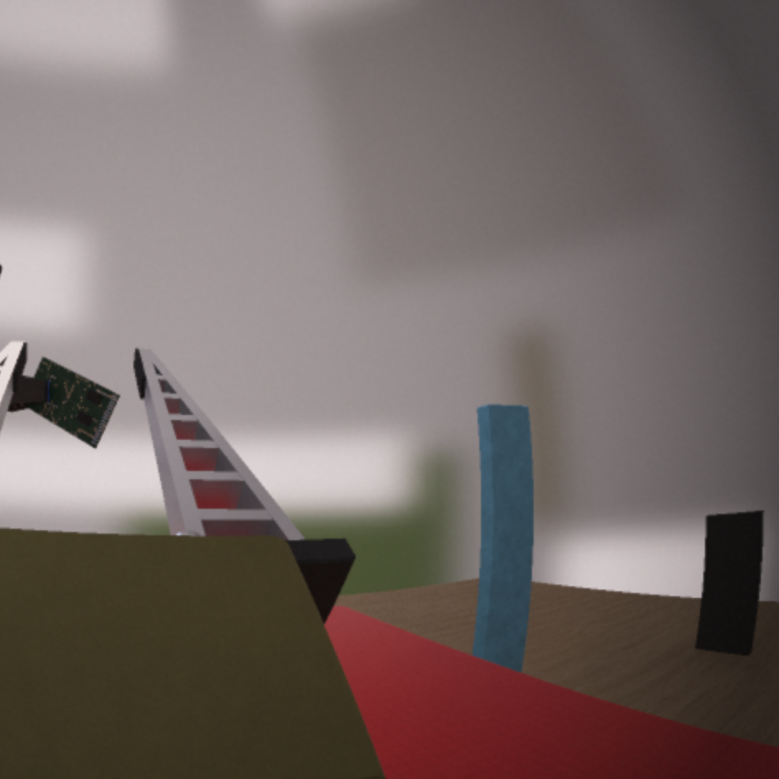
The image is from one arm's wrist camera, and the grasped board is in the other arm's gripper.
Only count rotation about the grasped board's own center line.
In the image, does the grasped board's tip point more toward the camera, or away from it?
toward

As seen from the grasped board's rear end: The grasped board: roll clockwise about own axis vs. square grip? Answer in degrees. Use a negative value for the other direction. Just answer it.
-7
